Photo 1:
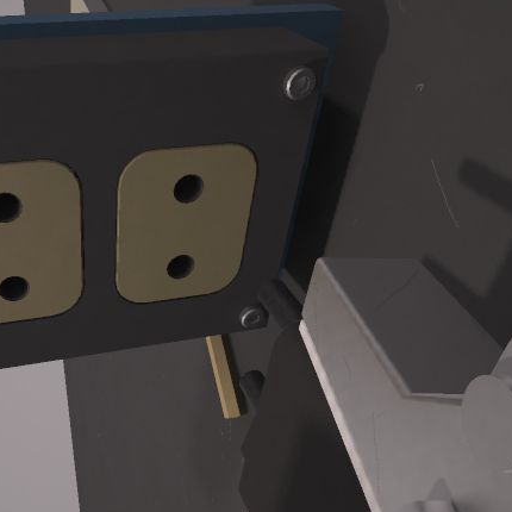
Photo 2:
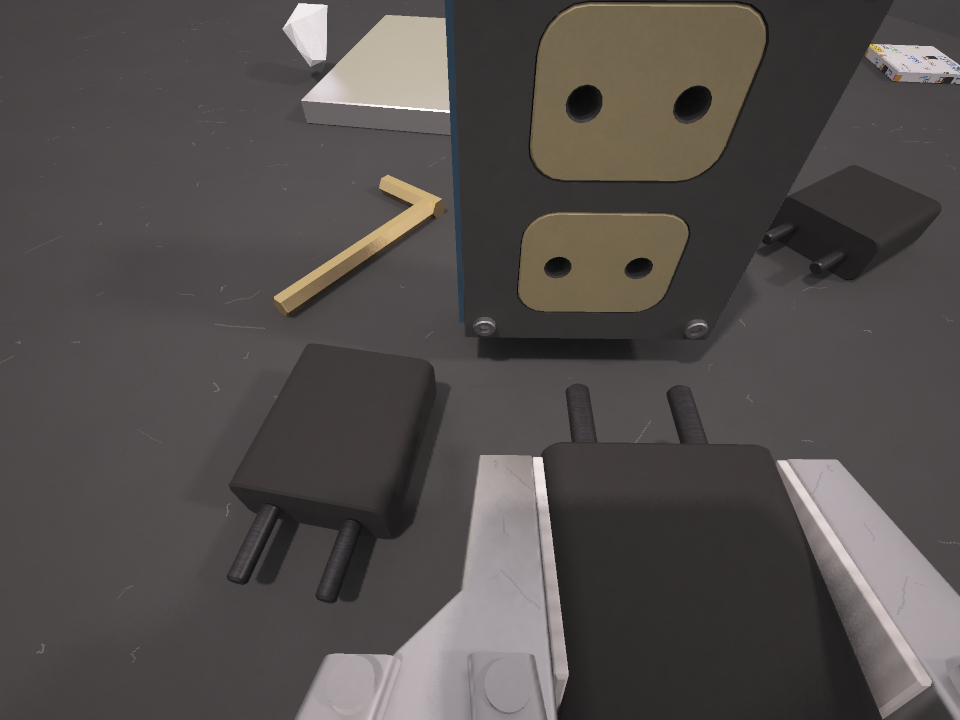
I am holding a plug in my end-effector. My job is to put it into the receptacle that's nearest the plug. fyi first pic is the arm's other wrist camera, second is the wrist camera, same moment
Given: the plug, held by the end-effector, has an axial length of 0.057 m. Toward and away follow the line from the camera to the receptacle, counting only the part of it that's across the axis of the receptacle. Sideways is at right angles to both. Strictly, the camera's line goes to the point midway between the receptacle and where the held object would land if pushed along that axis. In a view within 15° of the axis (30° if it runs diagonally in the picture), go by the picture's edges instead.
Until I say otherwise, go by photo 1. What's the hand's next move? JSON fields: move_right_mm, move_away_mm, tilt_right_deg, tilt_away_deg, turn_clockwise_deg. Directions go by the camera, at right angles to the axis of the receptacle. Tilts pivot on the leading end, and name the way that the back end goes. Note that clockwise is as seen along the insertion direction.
{"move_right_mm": -0.4, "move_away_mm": 0.3, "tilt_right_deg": 0, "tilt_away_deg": 0, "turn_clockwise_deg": 0}

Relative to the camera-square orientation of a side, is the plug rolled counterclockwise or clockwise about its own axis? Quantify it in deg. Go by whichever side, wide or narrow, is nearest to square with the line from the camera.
Clockwise, 34 degrees
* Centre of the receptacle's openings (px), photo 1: (184, 229)
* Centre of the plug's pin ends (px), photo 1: (259, 335)
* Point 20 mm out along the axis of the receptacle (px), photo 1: (221, 284)
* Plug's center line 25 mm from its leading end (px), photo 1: (345, 463)
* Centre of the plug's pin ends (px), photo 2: (627, 389)
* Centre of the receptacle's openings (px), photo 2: (598, 268)
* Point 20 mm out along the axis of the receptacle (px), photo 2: (611, 330)
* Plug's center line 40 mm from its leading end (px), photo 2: (681, 629)
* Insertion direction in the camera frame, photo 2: [0.01, -0.77, 0.64]
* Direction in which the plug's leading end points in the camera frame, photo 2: [0.02, -0.77, 0.64]
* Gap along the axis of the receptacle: 35.1 mm
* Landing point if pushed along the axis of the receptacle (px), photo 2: (600, 268)
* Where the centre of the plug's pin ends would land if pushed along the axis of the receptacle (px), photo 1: (185, 227)
